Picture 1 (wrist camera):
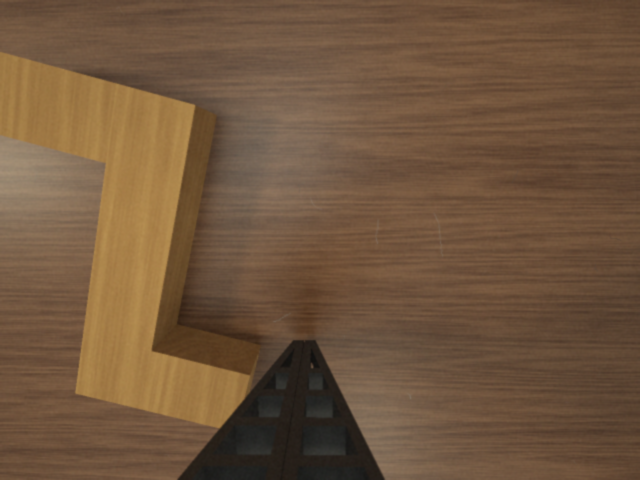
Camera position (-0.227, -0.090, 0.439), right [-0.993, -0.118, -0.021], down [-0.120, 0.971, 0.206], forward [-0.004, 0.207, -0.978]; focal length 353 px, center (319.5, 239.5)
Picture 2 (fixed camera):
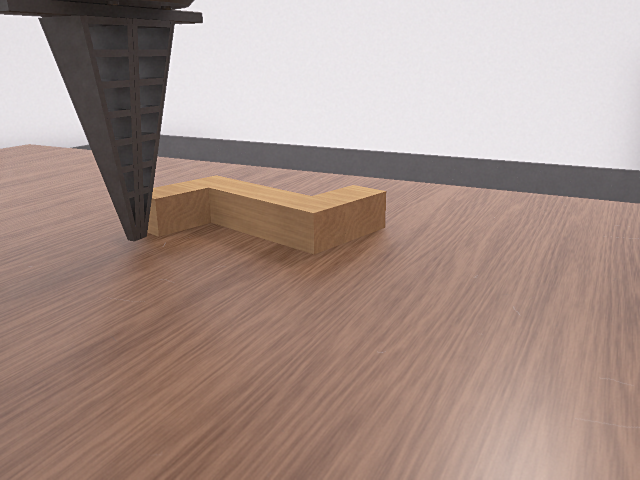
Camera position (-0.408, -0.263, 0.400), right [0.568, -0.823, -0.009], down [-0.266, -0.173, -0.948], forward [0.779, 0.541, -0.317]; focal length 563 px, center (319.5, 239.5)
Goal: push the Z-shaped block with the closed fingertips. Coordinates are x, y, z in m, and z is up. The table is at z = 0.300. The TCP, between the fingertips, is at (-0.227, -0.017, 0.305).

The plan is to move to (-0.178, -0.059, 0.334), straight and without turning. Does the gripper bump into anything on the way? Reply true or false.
false

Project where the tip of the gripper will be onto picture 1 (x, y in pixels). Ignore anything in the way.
(156, 247)

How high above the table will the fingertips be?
0.034 m

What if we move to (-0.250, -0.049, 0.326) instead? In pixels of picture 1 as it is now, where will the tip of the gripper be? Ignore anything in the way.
(380, 297)
